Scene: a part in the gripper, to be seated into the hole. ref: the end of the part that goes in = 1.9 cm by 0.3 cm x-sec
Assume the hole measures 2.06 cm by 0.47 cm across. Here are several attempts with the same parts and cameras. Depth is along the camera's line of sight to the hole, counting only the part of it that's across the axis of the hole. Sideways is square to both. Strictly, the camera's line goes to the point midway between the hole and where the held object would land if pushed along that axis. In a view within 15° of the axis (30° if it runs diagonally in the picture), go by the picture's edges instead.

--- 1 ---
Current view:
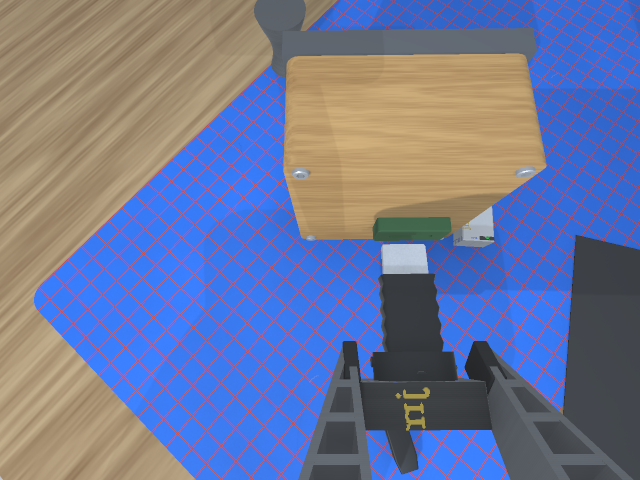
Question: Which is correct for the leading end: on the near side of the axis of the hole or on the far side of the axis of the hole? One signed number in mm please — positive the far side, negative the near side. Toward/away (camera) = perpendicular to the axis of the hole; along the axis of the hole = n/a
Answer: -14.3

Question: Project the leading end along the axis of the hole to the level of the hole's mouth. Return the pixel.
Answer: (401, 228)

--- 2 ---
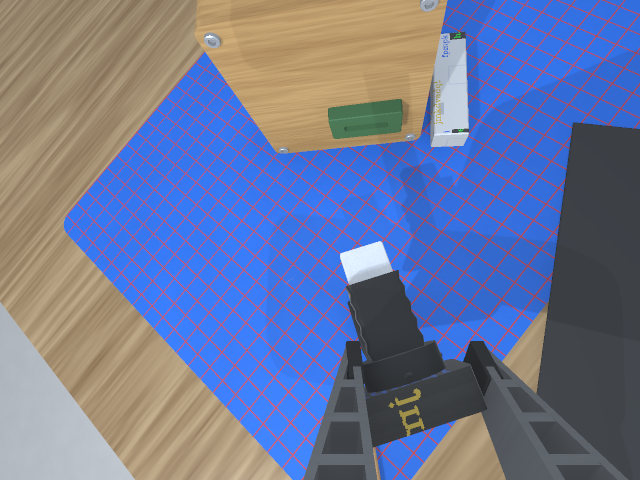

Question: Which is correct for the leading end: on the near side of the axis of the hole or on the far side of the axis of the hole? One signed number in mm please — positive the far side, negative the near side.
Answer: -5.5

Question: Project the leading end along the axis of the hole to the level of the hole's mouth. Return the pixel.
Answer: (356, 121)

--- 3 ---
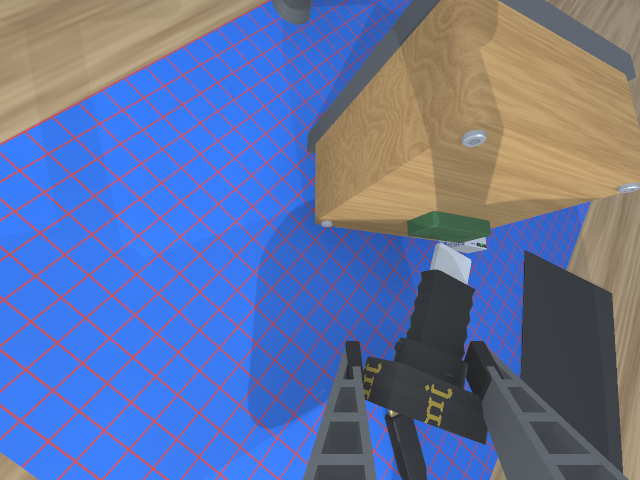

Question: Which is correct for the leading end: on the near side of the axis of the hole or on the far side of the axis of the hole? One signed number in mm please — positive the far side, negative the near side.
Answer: -1.3

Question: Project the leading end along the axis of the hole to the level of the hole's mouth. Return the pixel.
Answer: (452, 234)

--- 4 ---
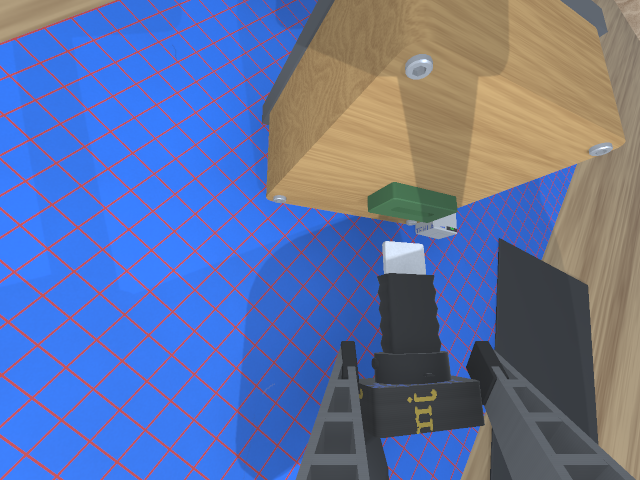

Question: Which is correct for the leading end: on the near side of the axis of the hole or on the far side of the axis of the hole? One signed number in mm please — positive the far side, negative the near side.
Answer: 6.8

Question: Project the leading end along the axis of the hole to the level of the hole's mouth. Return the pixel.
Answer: (401, 218)

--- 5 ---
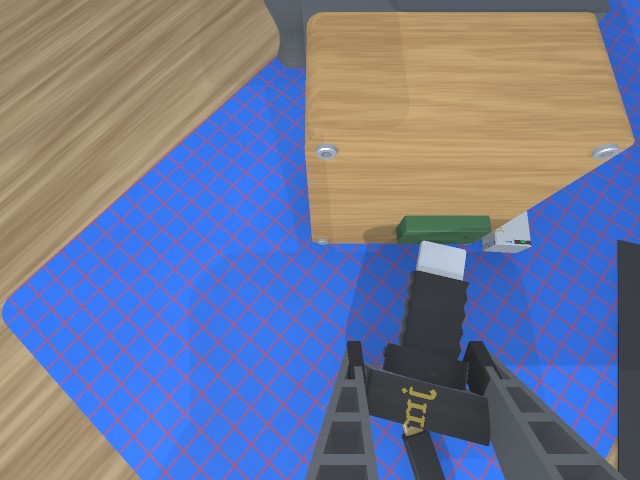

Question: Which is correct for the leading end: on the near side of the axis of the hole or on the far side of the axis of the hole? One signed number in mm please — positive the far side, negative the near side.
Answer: 4.2

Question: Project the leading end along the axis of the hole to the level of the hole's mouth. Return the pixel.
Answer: (442, 240)

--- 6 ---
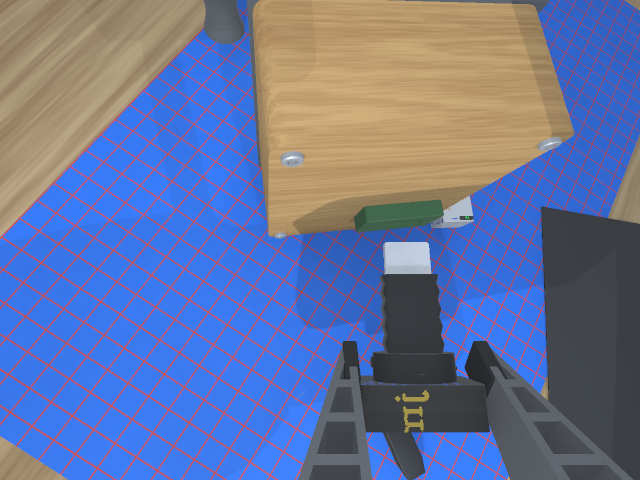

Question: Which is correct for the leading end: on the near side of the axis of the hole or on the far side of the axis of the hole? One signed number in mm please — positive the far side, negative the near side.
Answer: 1.4

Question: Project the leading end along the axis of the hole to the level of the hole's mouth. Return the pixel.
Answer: (402, 224)

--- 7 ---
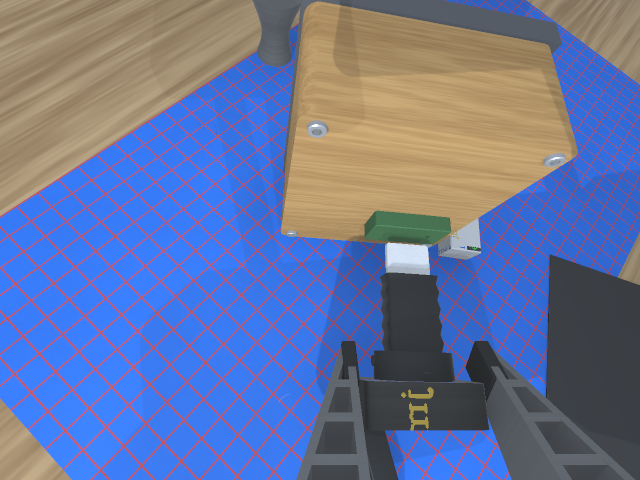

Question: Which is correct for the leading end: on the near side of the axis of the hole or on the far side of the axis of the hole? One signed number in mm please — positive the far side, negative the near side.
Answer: -0.2

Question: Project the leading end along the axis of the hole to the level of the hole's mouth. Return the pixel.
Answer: (405, 235)

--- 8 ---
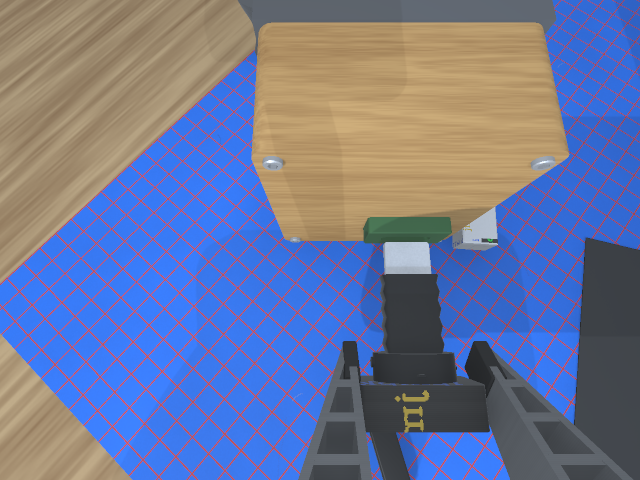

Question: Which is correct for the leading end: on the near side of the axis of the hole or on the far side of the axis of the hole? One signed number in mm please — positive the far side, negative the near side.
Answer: 0.0

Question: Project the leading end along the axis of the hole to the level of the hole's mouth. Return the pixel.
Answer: (405, 238)
